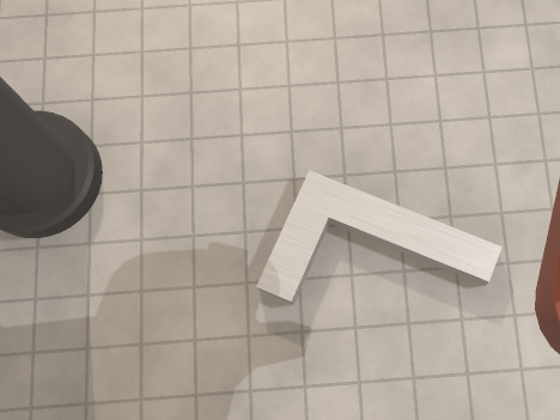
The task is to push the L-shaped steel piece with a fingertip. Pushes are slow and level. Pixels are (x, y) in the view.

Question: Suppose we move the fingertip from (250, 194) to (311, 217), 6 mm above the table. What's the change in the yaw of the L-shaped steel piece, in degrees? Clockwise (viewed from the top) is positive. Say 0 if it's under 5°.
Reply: 0

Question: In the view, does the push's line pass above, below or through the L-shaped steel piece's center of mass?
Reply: Through it

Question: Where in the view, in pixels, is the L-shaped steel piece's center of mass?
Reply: (365, 235)

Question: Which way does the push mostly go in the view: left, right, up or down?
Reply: right
